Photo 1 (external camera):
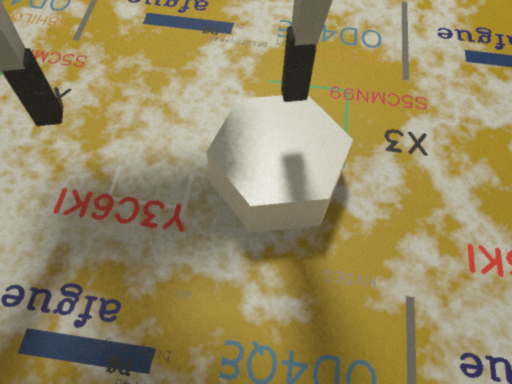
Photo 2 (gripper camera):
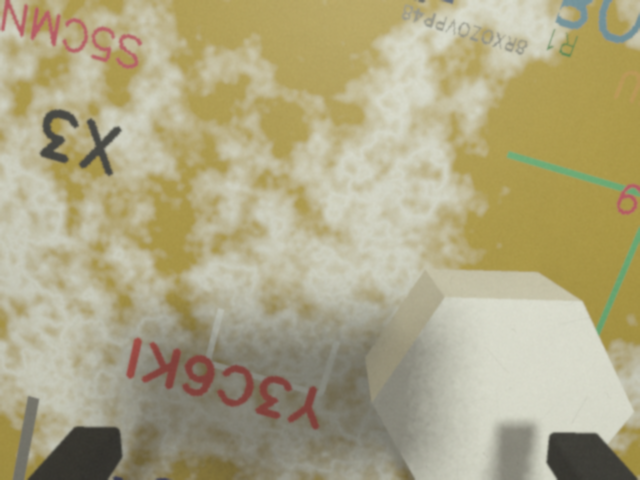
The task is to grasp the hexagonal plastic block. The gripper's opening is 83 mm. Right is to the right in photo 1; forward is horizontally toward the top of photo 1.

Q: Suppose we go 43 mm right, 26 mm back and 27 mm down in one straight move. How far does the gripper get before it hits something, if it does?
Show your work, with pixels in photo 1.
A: Path of the gripper's tip: (174, 106) to (283, 199)
Height above the table: 51 mm to 25 mm
Nothing is in the way.
Answer: All the way
